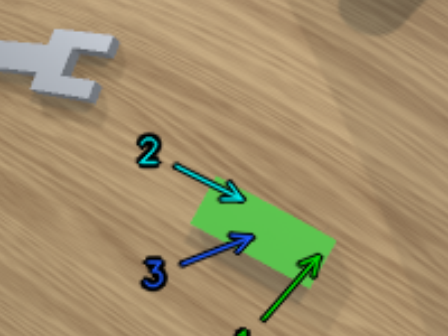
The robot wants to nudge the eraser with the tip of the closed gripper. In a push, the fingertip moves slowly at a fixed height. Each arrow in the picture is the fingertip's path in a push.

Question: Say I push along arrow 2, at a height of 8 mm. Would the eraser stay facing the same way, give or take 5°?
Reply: No.
